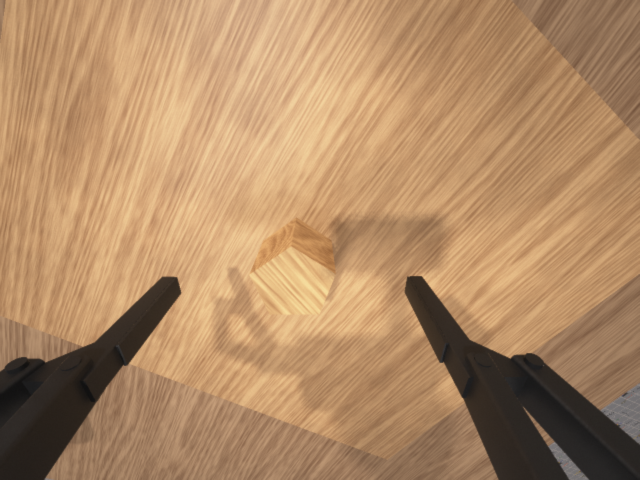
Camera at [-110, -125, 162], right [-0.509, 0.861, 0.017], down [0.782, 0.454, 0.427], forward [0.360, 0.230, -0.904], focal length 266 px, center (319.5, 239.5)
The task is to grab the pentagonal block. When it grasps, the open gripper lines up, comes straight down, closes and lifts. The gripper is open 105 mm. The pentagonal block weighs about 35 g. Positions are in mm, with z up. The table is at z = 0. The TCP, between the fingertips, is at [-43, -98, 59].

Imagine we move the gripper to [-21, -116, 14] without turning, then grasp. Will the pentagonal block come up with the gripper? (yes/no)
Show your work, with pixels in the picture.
Open fingertips: [172, 256] and [338, 256]
Their height above the table: 14 mm
Way in: clear.
The fingers overlap it by 28 mm from their tips.
Width at the pads: 44 mm
Once gripped, the pads press on it head-on.
Weight: about 35 g
Center of mass: [295, 266], 3 mm horizontally from the middle of where it's gripped
The pads can hold that.
Answer: yes

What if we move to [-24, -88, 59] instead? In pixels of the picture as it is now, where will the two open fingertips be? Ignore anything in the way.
[186, 320] and [397, 319]

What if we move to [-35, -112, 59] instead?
[144, 284] and [371, 284]

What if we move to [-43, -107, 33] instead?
[185, 250] and [378, 250]

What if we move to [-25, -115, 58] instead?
[132, 296] and [352, 296]

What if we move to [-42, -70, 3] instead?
[256, 255] and [411, 255]

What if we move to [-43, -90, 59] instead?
[196, 292] and [418, 291]
